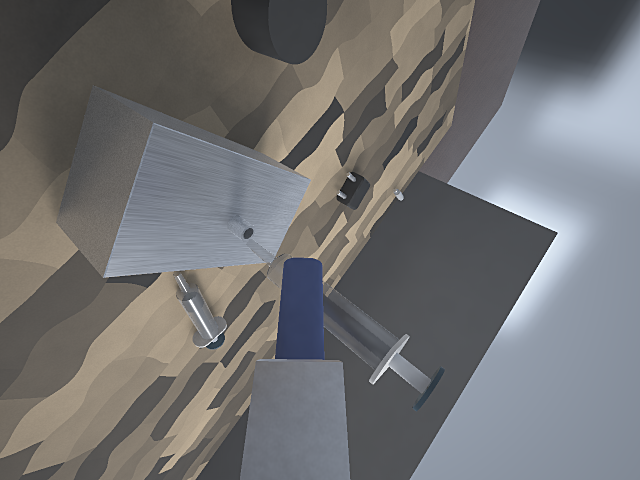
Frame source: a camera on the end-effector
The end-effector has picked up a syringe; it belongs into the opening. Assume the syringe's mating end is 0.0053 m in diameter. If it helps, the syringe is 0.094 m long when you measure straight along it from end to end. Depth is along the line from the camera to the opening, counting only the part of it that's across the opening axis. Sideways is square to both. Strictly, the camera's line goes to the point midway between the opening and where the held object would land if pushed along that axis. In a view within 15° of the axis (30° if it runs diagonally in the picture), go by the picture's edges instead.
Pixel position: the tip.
(249, 242)

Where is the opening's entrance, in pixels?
(248, 233)

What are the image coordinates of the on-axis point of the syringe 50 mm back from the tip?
(330, 308)

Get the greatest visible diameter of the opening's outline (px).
13 px

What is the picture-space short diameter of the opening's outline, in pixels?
8 px

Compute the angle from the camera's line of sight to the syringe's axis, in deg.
54°

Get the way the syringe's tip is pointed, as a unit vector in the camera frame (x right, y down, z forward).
[-0.74, -0.52, 0.44]

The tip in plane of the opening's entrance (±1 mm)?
No

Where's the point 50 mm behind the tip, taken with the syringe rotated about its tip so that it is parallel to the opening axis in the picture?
(333, 305)

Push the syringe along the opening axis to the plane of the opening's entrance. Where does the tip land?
(245, 239)

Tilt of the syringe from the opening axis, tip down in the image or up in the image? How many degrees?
Up, 2°

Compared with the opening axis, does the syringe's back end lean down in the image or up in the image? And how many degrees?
Down, 2°

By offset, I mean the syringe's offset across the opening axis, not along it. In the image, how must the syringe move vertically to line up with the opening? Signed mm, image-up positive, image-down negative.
+3.0 mm

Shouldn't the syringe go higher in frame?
Yes
